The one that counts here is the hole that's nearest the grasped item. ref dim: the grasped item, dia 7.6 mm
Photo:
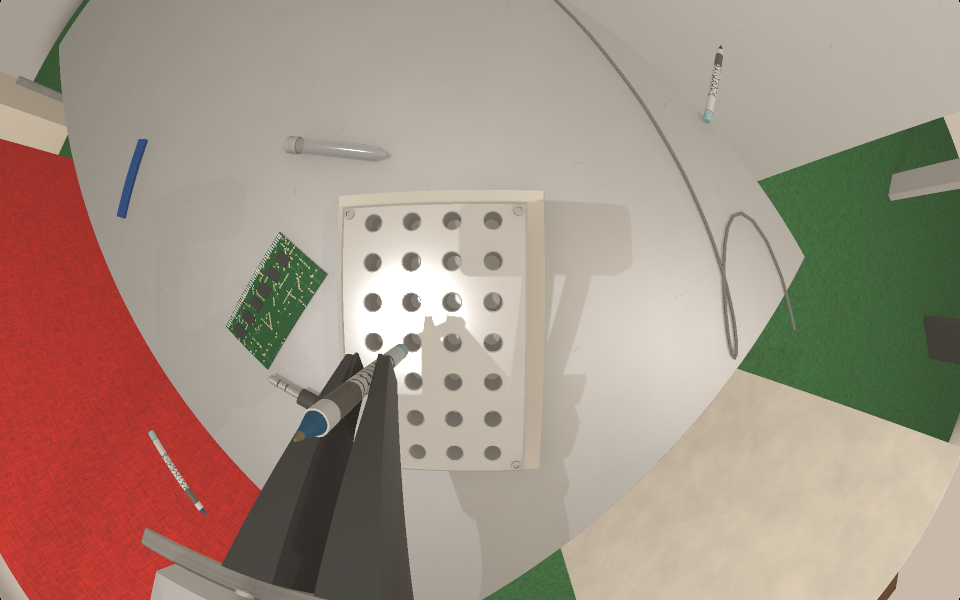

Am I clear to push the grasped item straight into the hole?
Yes. It's lined up and straight, so slide it straight in.
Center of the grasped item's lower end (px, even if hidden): (401, 350)
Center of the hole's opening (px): (412, 342)
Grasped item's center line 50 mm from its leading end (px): (371, 375)
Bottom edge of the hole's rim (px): (412, 351)
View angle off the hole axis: 14°
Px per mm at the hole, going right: 1.7
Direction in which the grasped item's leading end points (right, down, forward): [0.00, -0.04, 1.00]
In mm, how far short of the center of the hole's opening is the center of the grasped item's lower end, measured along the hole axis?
Hard to tell from nearly end-on: probably 15 to 36 mm. A look from the side would settle it.
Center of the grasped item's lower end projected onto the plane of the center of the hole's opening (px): (410, 342)
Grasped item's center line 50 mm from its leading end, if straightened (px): (371, 375)
